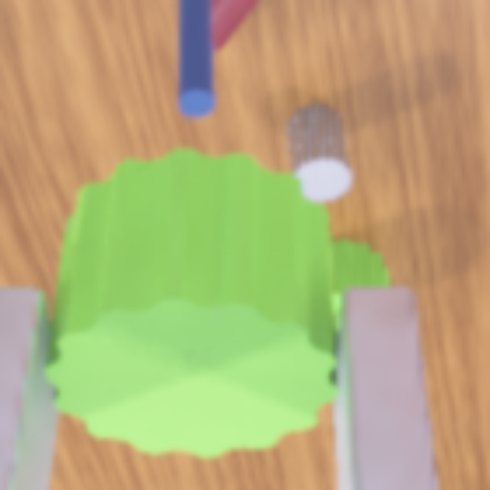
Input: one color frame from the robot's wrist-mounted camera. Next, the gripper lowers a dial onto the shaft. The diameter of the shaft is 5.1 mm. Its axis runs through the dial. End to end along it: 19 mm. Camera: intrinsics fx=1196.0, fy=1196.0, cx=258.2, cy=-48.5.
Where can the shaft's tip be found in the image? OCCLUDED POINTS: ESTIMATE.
[196, 104]

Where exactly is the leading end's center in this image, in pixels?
[199, 235]

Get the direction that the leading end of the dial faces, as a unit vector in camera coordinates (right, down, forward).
[0.00, -0.65, 0.76]

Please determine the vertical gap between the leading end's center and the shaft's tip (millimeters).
27.9

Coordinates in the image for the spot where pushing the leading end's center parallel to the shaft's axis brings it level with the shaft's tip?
[196, 83]

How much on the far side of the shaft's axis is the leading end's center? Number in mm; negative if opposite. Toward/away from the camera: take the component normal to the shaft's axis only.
-3.8

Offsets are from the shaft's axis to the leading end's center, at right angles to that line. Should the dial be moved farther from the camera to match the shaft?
Yes

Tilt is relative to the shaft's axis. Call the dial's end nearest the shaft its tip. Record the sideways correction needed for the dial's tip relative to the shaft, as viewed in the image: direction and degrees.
Left, 3°

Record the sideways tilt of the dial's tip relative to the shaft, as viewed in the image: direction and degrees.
Right, 3°

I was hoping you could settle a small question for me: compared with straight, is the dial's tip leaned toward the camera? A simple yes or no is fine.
Yes

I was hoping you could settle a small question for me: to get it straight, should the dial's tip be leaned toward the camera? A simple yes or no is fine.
No
